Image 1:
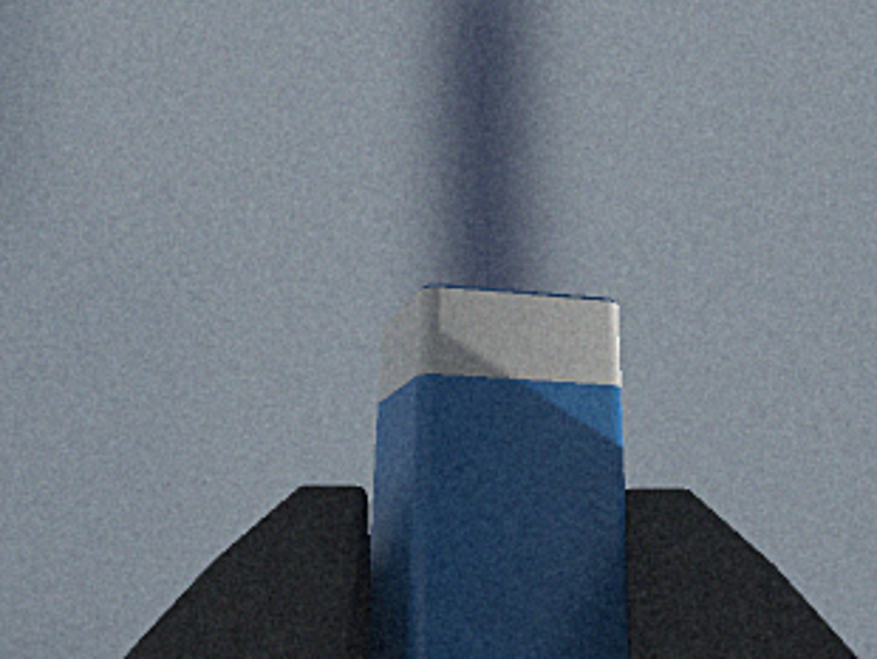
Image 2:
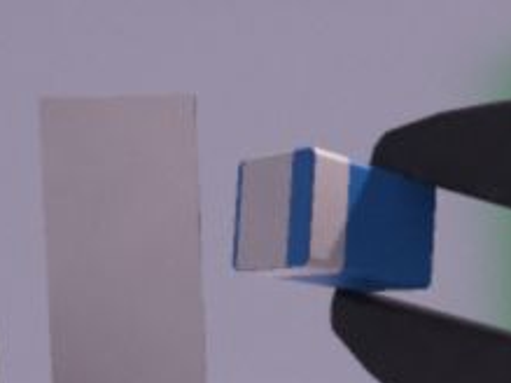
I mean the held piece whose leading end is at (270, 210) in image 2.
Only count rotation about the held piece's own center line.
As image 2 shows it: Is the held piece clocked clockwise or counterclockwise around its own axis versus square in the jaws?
counterclockwise
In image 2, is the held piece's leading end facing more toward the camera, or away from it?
toward
